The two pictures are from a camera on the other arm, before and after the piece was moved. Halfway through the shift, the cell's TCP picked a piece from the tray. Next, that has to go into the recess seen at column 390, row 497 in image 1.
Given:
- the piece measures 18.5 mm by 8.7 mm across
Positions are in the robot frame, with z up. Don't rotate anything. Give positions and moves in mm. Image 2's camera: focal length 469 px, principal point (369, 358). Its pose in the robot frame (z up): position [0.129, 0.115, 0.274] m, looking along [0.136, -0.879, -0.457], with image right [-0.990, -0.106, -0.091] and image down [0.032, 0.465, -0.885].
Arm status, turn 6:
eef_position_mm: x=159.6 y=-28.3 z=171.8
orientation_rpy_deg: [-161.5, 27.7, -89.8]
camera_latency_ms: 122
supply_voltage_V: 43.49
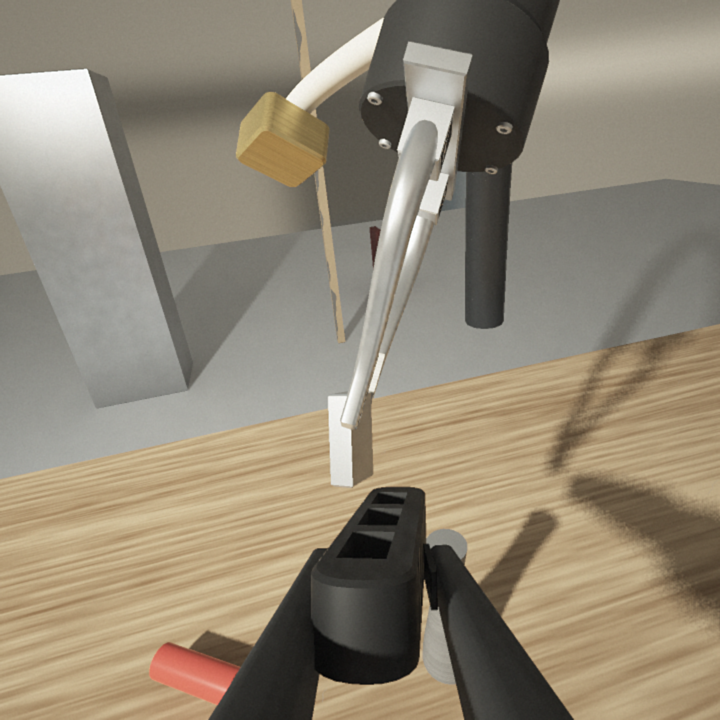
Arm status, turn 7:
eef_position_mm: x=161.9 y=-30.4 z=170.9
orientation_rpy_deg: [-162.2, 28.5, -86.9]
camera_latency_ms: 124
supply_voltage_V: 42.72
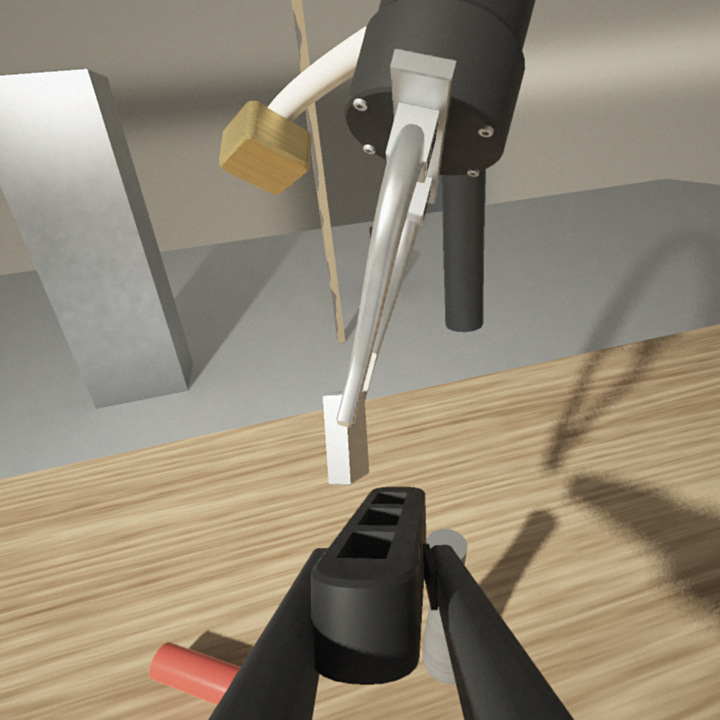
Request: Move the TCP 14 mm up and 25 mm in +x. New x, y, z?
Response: x=186.9 y=-30.4 z=184.9

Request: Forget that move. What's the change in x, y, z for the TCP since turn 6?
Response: x=2.3 y=-2.1 z=-0.9
